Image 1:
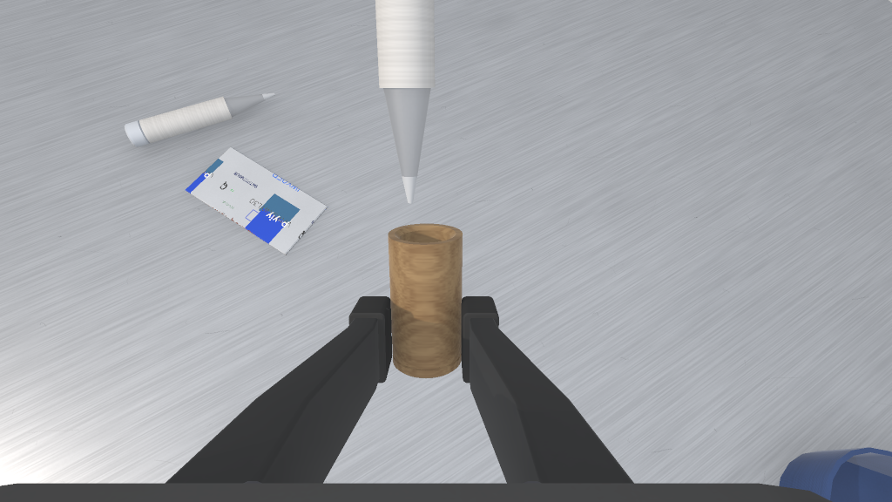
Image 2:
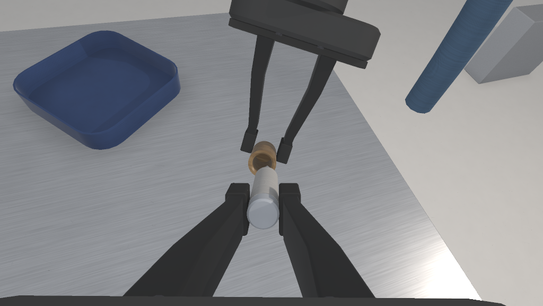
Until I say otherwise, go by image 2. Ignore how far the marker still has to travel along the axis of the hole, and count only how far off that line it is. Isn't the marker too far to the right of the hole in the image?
Yes

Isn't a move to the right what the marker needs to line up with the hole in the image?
No
